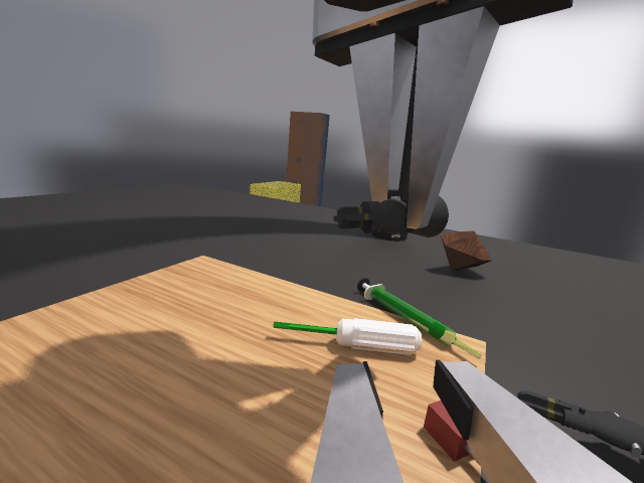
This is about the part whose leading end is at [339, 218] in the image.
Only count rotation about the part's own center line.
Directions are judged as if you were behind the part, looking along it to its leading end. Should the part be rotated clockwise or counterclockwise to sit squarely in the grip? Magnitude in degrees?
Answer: Counterclockwise, 11°

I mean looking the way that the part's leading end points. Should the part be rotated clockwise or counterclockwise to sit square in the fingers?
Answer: Counterclockwise

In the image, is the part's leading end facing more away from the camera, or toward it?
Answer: Toward

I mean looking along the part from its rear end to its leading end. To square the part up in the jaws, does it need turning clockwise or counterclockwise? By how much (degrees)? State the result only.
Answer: Counterclockwise, 11°
